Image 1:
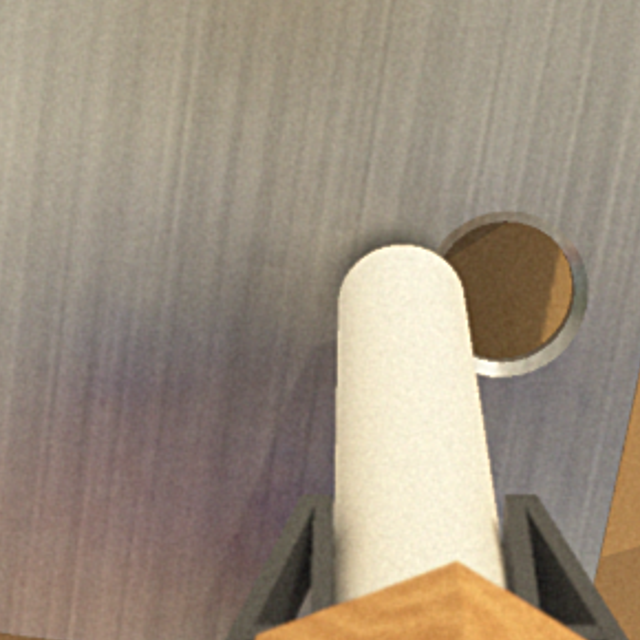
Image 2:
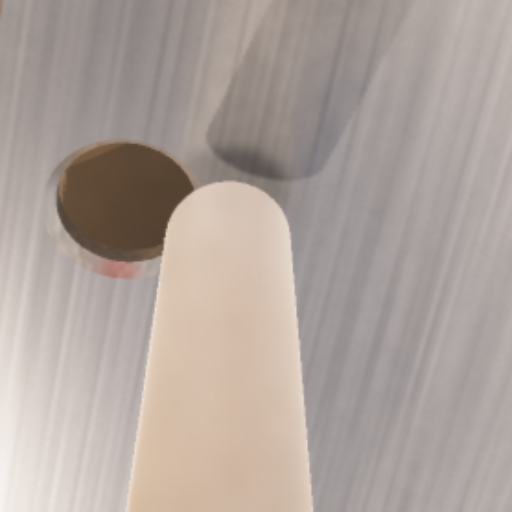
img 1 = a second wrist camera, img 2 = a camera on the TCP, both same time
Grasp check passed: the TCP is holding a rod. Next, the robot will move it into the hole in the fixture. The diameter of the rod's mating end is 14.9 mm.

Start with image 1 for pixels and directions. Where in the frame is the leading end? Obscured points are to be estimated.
[401, 304]

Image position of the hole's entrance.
[505, 295]

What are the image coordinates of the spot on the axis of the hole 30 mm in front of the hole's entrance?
[542, 348]

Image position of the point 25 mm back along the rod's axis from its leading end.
[407, 397]

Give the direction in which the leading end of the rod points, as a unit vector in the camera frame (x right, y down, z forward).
[0.00, -0.50, 0.87]

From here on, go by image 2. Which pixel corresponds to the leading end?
[227, 241]

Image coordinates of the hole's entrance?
[124, 210]

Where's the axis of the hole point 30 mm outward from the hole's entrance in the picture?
[83, 392]

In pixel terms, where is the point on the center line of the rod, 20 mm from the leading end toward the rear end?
[225, 327]

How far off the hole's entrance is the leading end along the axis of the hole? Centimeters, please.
0.53 cm

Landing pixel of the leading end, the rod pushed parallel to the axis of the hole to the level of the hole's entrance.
[230, 214]

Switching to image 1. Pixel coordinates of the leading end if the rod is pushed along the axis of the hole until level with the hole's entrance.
[398, 296]

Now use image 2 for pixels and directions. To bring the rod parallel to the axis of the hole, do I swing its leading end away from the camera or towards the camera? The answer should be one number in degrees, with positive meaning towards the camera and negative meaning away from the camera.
12

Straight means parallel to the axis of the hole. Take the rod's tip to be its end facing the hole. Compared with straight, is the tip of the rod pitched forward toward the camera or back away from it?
The tip is pitched back away from the camera.

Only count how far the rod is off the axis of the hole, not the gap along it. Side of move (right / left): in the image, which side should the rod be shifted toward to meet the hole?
Left

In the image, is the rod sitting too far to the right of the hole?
Yes

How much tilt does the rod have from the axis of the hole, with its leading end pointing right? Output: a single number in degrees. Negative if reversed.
-1

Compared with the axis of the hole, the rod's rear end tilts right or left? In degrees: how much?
1° right

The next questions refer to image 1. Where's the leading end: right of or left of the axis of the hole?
Left

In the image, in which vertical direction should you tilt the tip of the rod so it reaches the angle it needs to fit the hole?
Down

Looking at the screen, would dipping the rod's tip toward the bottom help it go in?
Yes
